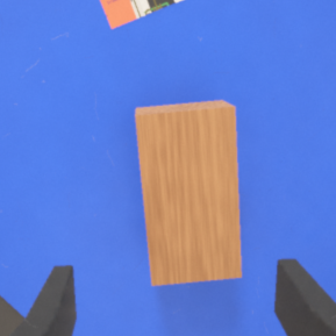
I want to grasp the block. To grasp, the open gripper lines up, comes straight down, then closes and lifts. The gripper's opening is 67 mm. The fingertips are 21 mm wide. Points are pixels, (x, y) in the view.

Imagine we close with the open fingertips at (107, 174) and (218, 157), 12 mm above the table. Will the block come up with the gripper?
No.
